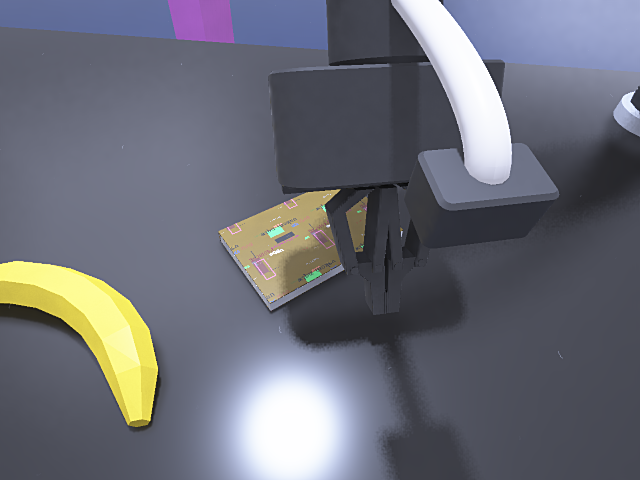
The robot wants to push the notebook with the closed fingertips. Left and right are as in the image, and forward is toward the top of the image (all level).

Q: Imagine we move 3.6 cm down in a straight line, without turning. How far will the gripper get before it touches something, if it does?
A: About 2.1 cm
